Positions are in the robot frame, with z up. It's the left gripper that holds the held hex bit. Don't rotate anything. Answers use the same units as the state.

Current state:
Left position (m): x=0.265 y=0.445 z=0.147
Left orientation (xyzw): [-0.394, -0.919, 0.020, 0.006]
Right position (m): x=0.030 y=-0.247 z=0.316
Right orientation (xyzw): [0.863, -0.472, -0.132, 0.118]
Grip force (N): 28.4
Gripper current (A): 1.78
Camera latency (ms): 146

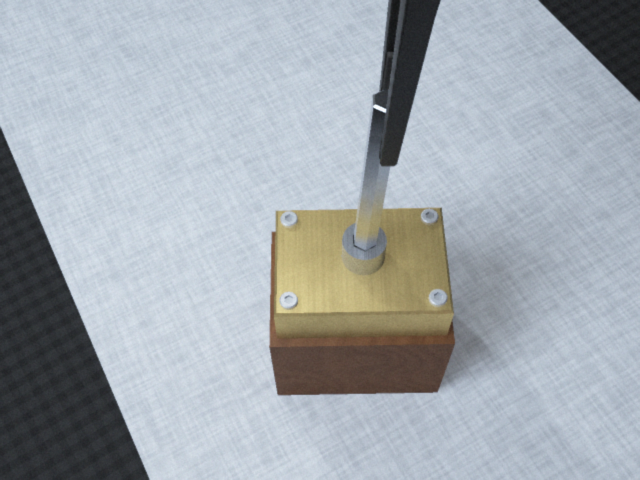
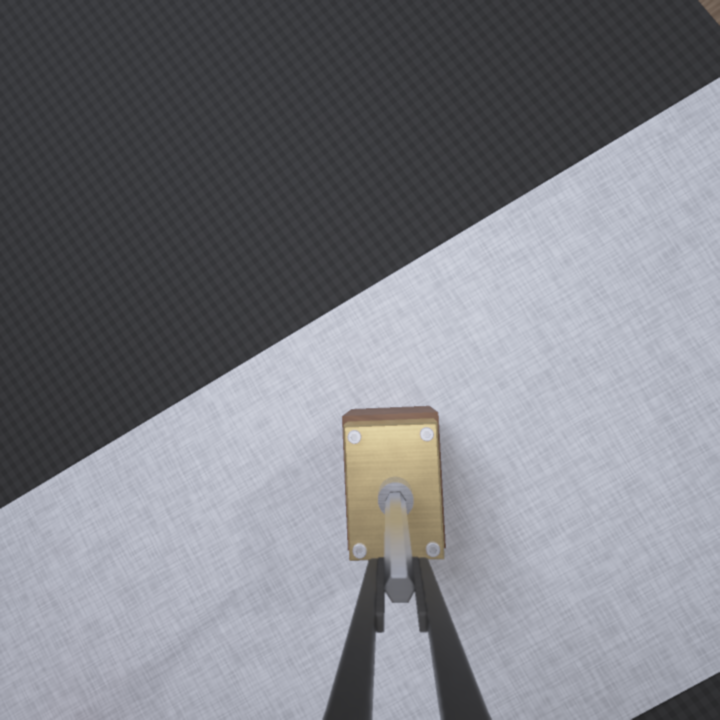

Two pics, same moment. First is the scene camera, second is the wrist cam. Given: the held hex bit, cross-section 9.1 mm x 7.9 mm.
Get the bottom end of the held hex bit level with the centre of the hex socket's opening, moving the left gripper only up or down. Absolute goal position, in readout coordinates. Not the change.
x=0.265 y=0.445 z=0.147

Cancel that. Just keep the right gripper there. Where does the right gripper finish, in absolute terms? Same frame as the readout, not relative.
x=0.030 y=-0.247 z=0.316
